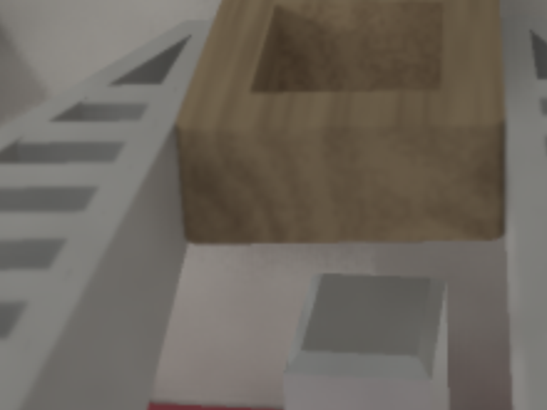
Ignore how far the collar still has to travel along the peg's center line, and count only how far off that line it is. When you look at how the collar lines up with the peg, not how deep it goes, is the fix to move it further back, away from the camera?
No
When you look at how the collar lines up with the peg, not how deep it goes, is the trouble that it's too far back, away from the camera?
Yes
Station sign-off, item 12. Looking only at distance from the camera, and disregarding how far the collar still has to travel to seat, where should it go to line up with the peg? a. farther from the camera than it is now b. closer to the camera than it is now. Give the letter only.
b
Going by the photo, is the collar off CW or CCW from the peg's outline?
It's off 5° CCW.
